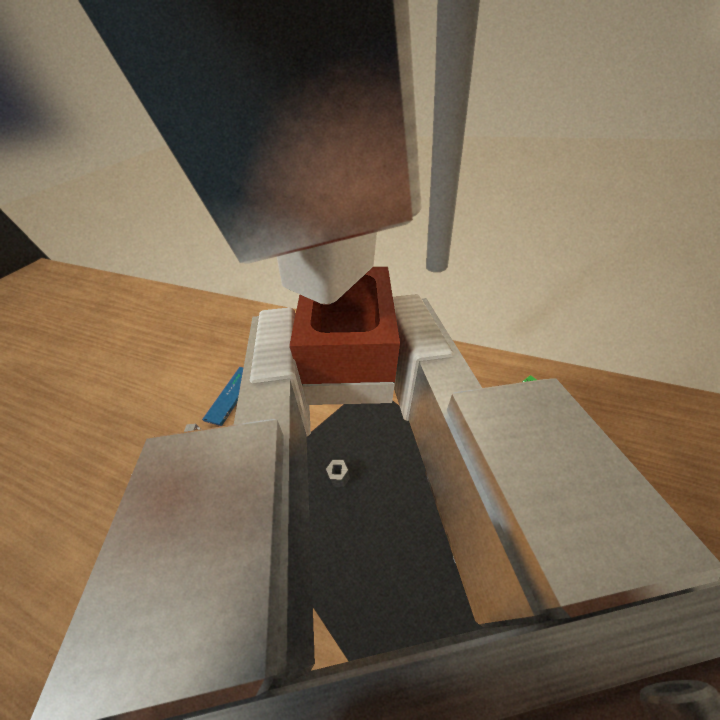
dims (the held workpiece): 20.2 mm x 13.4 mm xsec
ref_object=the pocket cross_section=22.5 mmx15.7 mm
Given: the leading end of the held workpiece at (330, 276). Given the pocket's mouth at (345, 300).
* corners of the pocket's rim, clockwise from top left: (316, 275), (375, 274), (381, 331), (308, 333)
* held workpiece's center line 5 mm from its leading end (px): (329, 255)
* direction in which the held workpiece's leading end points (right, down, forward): [-0.06, 0.63, 0.77]
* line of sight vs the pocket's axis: 53°
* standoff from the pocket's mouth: 7 mm
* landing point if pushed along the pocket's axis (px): (332, 300)

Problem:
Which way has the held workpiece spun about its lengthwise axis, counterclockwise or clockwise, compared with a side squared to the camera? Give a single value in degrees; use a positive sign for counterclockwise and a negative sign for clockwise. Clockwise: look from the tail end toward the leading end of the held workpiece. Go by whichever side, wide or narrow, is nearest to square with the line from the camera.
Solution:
-35

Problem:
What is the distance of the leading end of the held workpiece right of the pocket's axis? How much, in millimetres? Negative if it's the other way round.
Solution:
-3

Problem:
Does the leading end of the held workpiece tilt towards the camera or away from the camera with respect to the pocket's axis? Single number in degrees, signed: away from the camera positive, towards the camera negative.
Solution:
1

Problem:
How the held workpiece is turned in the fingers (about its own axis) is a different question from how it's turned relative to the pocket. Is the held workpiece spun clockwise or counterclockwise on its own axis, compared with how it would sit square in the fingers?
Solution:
clockwise

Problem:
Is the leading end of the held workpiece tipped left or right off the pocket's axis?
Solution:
left

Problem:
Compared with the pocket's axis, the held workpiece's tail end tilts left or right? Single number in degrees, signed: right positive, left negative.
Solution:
4

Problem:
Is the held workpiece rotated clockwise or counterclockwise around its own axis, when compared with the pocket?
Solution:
clockwise

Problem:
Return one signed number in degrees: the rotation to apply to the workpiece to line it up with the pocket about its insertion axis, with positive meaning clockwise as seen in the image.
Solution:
-31
